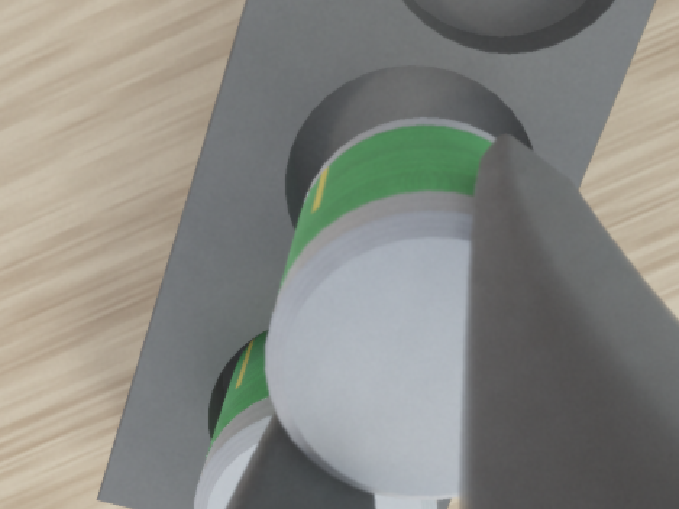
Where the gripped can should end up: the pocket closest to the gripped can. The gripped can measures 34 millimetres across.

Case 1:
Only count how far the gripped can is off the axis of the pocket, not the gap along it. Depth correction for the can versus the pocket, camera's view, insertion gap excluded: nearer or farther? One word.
nearer
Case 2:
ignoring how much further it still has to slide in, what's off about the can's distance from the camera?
it's too far
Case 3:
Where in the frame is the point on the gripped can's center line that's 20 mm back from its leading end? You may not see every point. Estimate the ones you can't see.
(427, 293)
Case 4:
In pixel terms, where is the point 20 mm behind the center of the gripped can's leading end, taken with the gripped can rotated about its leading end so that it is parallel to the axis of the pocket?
(427, 292)
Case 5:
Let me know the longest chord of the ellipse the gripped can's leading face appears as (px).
215
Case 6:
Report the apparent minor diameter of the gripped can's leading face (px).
198
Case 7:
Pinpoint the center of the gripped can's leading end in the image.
(424, 230)
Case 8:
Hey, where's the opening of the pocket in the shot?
(413, 188)
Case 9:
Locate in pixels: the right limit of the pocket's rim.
(538, 183)
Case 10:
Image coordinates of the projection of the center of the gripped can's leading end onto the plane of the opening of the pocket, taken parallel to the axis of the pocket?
(422, 195)
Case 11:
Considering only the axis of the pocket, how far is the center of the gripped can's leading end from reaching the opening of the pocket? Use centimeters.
1.4 cm
